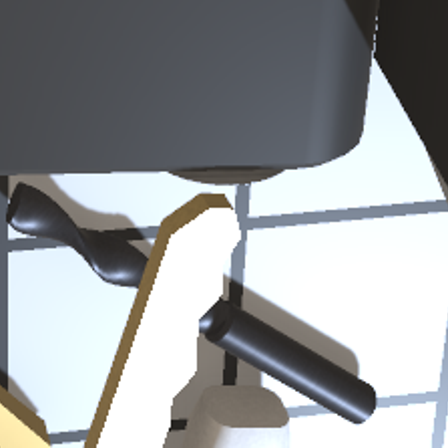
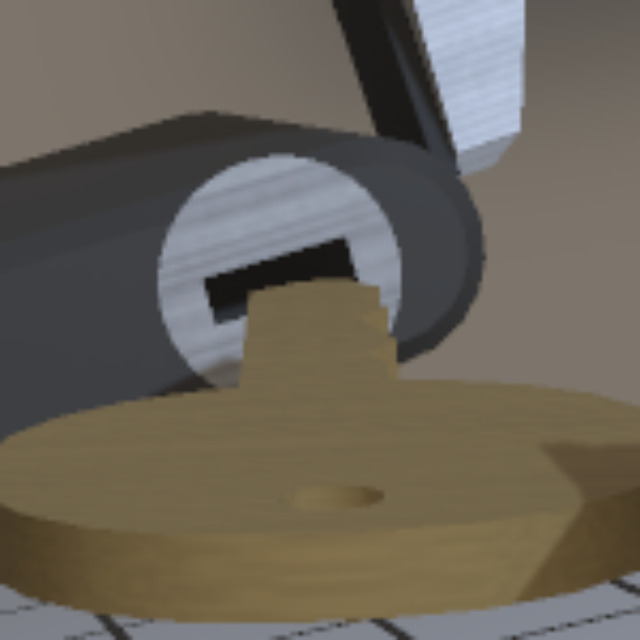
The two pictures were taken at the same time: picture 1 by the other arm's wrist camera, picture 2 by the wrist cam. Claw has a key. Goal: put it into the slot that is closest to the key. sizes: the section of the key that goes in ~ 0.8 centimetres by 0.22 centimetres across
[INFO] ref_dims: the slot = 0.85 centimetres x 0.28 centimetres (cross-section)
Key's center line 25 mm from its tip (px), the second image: (328, 391)
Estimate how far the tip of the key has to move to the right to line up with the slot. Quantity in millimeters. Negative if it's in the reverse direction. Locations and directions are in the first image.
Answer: -0.6
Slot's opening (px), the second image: (280, 280)
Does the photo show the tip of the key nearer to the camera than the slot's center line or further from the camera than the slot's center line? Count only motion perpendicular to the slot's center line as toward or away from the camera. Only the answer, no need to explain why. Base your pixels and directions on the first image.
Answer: Further
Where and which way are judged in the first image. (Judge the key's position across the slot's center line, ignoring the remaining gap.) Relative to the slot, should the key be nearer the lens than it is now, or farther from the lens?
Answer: Nearer
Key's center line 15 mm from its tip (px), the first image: (168, 334)
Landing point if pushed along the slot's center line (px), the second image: (298, 289)
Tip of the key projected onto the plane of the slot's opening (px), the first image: (222, 132)
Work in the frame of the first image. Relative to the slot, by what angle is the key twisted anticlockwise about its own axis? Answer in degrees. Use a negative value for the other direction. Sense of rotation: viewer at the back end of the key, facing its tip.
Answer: -13
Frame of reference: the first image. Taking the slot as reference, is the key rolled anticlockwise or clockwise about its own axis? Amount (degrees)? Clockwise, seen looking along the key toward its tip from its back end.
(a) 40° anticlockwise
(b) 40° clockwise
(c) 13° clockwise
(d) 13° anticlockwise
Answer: c
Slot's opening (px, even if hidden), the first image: (215, 137)
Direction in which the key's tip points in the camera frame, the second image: [-0.03, -0.15, 0.99]
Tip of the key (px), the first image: (217, 201)
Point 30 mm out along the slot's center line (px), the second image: (411, 331)
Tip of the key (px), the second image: (325, 300)
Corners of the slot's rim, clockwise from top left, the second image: (202, 278), (345, 235), (358, 282), (215, 325)
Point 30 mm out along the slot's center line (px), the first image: (193, 414)
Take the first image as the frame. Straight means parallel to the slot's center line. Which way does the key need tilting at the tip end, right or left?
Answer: Left
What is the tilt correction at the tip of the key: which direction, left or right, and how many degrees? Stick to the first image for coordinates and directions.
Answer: Left, 13°
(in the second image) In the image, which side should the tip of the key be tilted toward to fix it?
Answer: Left
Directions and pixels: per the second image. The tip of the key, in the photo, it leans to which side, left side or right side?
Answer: right
